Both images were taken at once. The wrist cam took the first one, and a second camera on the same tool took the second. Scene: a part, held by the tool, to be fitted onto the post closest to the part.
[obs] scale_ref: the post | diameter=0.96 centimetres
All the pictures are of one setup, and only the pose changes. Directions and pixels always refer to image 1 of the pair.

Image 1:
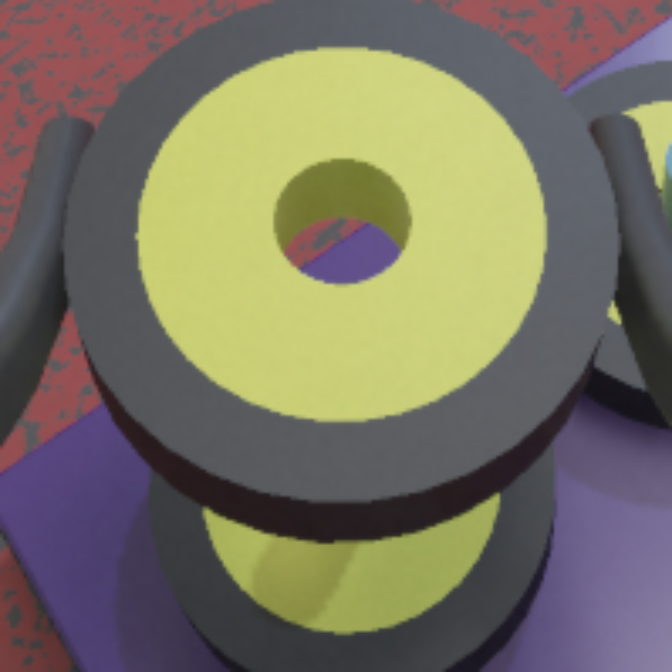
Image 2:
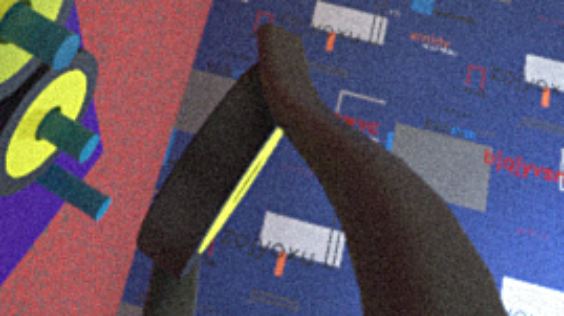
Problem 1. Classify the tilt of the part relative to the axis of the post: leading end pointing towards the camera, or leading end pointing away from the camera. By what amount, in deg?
2° away

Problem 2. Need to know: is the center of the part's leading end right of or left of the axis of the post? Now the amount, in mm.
3.7 mm right

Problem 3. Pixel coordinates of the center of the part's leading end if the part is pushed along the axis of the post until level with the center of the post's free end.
(373,426)

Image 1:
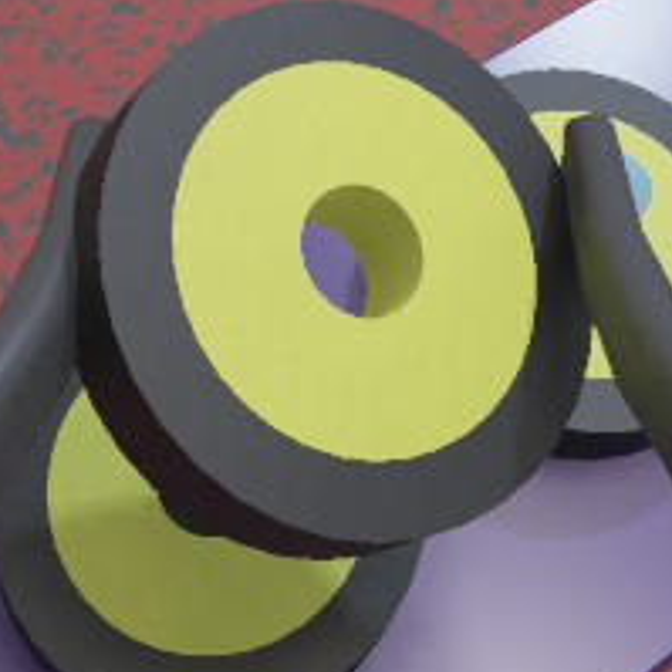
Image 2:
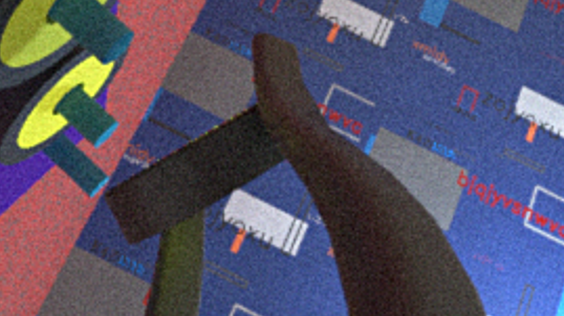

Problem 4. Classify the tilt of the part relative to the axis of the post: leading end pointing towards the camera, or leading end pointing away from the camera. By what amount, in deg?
2° away

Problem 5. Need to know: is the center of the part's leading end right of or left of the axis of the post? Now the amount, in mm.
5.1 mm right

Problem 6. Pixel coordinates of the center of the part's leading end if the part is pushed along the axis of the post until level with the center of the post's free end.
(285,373)

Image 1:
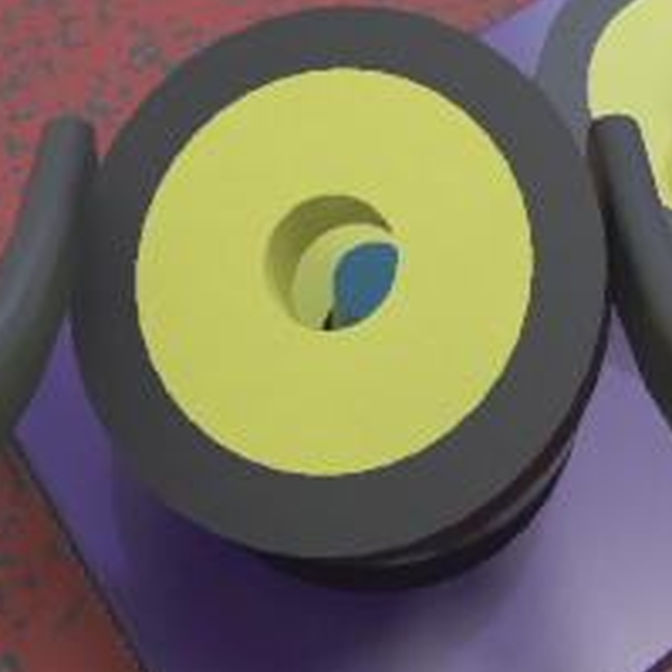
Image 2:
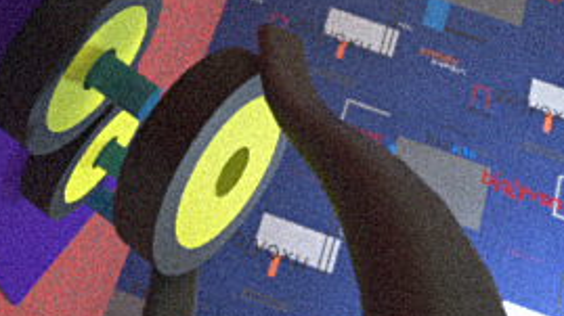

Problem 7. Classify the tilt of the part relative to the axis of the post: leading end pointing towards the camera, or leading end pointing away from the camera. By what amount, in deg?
13° away

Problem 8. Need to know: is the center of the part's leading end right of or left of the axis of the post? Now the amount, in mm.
2.2 mm left

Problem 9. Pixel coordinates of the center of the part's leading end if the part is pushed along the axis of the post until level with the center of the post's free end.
(354,347)

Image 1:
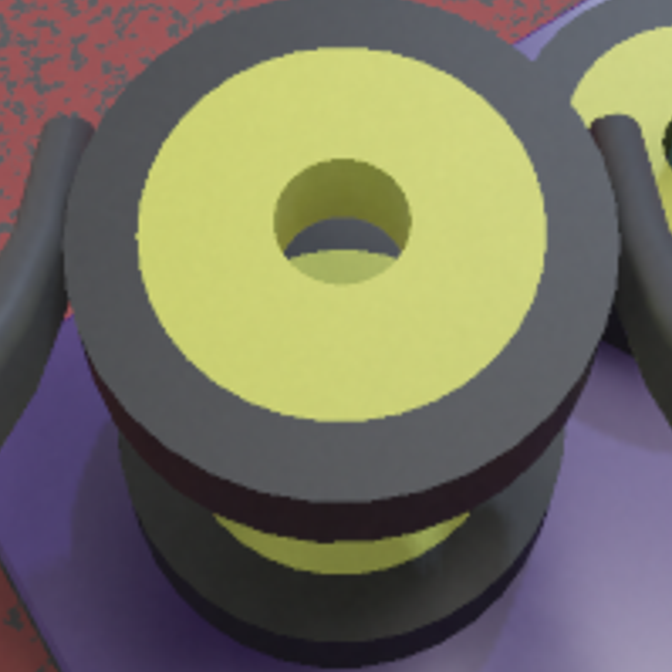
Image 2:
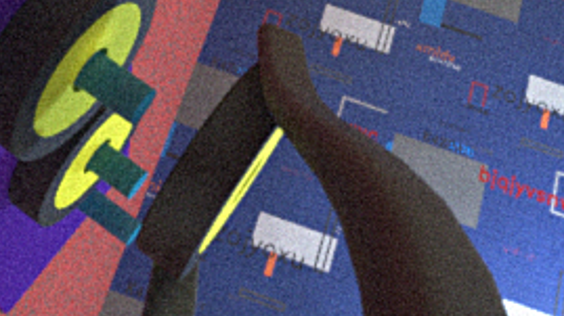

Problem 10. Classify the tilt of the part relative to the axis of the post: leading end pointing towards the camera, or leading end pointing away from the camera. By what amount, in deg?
0°

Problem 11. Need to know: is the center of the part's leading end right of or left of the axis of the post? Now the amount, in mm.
0.0 mm

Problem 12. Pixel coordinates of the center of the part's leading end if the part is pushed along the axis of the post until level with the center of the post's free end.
(342,346)

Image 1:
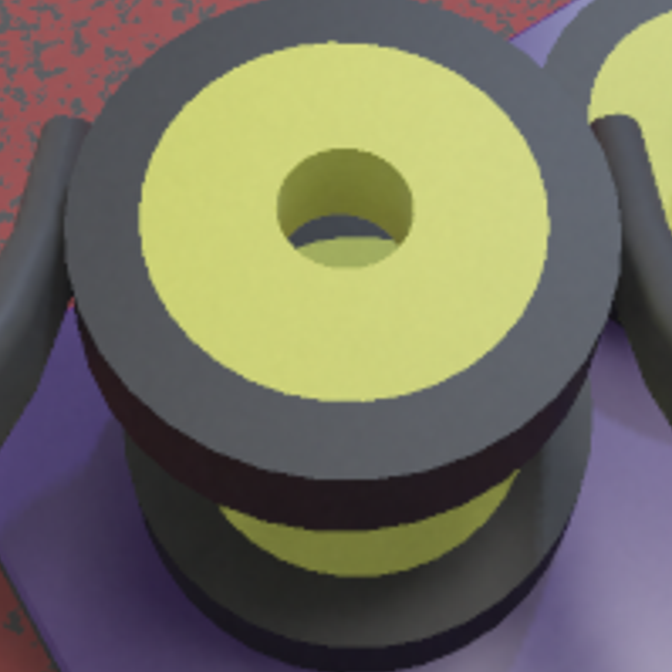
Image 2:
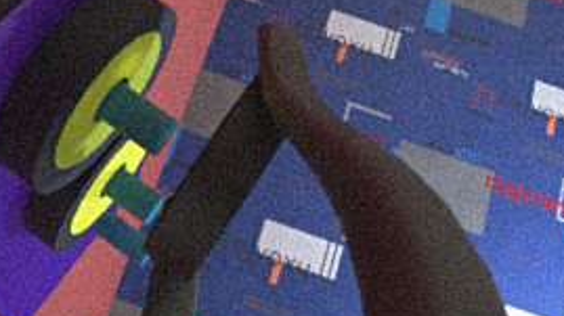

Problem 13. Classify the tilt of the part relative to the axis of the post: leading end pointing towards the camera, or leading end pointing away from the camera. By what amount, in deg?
4° towards

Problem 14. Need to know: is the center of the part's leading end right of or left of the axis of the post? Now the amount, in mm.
1.9 mm left

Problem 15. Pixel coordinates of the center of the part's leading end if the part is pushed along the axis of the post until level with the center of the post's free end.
(340,312)

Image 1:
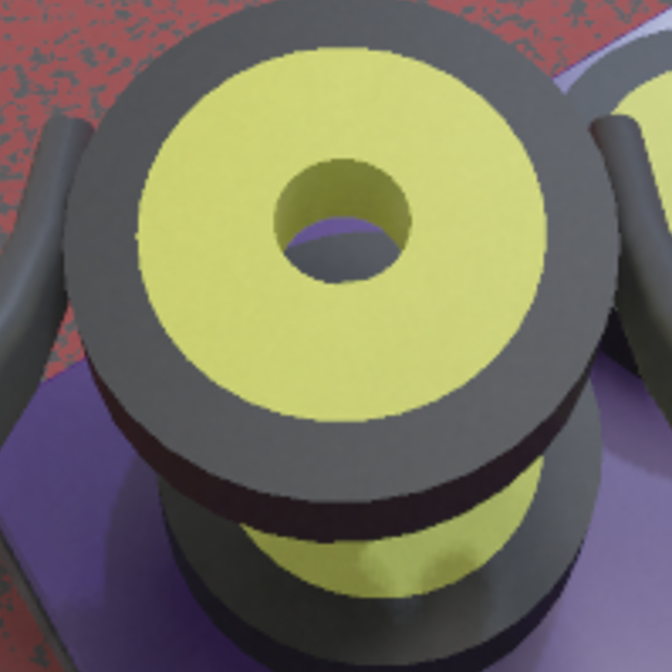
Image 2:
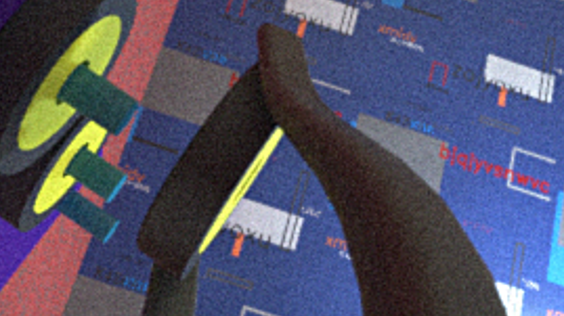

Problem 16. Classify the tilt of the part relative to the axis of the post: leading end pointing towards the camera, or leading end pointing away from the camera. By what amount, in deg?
4° away

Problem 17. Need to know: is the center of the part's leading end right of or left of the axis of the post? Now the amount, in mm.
4.7 mm left

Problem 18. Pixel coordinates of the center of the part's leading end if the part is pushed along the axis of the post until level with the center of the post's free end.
(339,365)
